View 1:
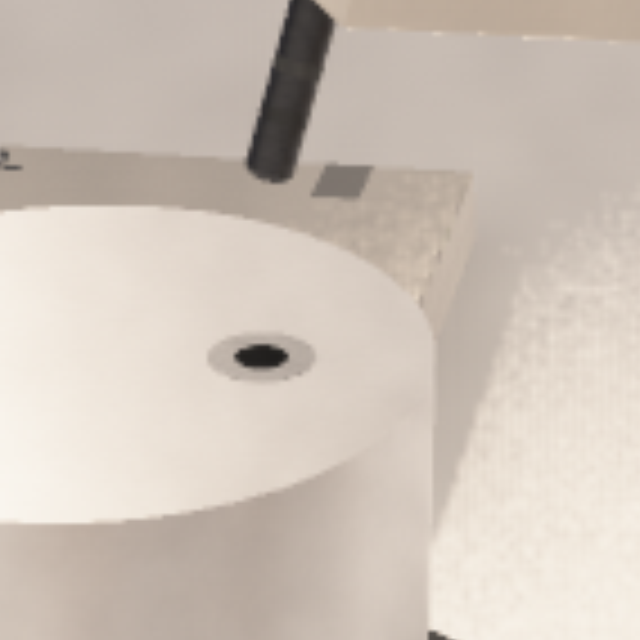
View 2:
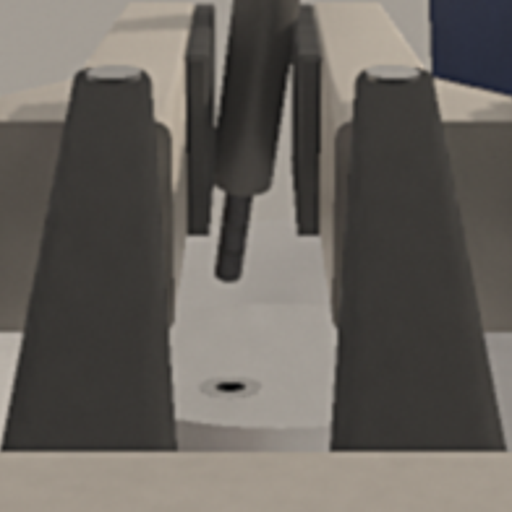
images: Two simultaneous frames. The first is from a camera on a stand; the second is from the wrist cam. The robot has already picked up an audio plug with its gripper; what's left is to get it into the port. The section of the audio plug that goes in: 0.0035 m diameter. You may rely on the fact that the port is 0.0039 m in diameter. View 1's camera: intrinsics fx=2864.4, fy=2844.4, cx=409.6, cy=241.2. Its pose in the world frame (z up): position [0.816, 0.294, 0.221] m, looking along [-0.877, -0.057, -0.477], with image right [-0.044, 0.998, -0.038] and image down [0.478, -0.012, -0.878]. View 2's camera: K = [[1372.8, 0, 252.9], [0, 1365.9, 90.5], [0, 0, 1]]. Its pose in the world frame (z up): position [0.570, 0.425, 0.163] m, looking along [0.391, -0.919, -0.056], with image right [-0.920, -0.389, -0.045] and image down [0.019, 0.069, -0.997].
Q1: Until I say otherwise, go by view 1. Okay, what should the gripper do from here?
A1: Tilt the audio plug's rear end 15° left and 13° towards the camera, pivoting on its tip. Then guide it straight in.
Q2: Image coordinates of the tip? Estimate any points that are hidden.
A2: [267, 178]
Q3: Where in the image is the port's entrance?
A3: [261, 357]
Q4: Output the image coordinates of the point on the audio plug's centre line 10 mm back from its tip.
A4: [304, 41]
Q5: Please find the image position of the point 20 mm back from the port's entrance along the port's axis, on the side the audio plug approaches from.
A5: [260, 99]
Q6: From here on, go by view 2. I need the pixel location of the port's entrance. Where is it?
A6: [230, 387]
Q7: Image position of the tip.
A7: [227, 277]
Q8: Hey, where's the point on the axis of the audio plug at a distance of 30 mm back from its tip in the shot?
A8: [258, 59]
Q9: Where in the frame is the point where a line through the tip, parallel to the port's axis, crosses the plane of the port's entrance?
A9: [227, 388]
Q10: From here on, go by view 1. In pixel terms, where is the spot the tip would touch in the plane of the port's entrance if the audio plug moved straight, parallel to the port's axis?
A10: [267, 358]
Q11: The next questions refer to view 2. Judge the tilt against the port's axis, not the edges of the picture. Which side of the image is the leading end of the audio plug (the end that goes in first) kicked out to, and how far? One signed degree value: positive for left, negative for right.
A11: 7°
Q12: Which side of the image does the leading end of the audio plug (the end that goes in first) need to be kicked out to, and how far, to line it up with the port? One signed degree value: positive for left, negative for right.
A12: -7°
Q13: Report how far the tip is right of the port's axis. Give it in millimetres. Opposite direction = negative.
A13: -0.4
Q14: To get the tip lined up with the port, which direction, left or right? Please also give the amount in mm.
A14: Right, 0.4 mm
